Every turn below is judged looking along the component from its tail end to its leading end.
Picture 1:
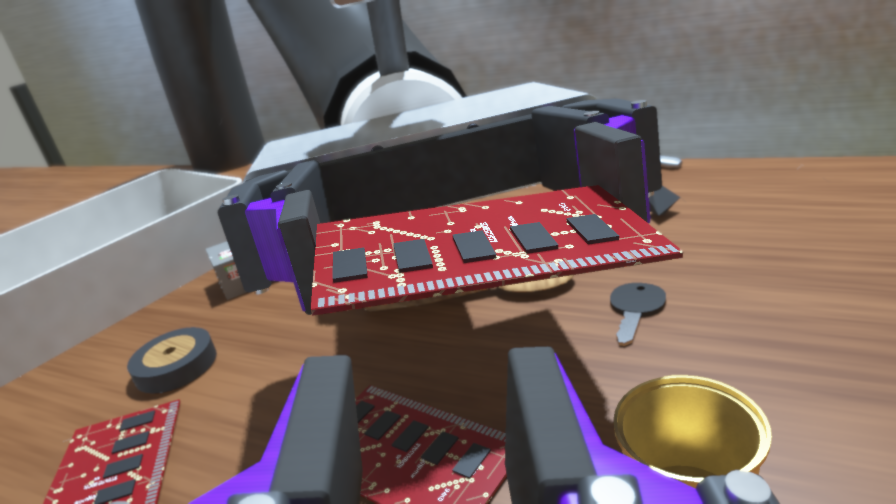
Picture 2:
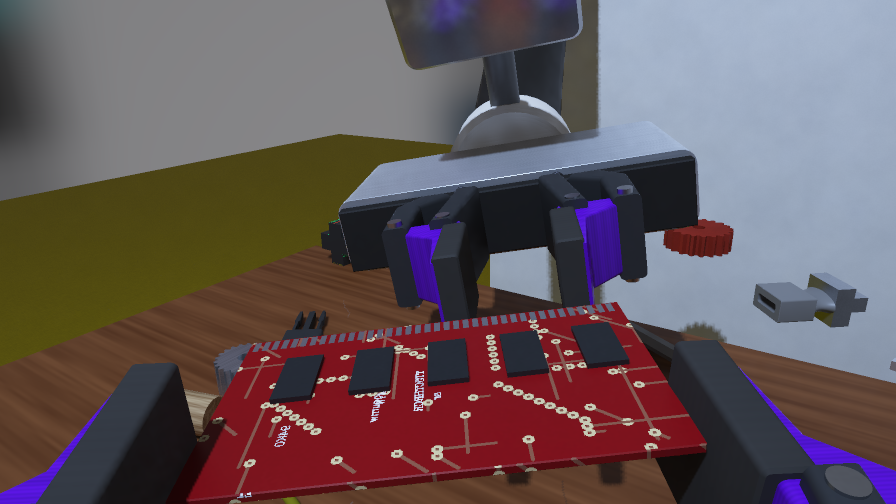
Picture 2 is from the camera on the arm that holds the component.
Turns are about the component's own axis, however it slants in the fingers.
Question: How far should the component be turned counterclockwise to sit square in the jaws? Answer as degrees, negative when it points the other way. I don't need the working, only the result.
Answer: -5.5
